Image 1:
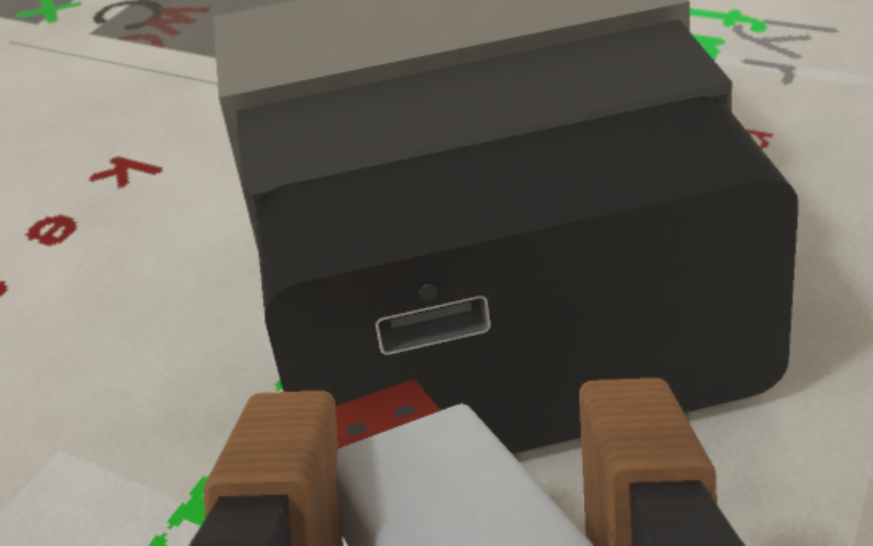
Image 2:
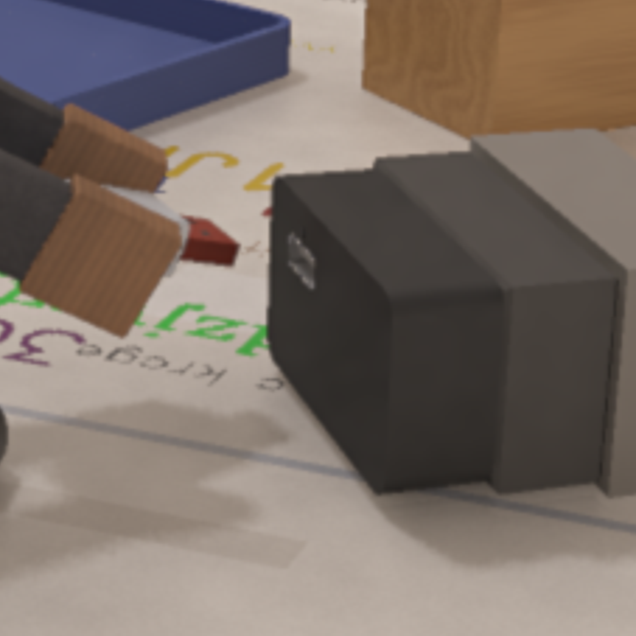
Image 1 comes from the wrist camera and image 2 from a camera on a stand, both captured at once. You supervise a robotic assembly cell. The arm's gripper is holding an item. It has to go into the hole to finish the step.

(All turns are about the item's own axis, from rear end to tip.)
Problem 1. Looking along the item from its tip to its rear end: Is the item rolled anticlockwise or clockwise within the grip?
clockwise
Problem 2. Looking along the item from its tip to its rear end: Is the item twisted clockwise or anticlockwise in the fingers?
clockwise
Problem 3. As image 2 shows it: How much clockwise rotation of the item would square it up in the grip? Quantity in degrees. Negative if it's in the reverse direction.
7
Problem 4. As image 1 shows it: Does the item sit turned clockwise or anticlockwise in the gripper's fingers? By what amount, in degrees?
7 degrees anticlockwise
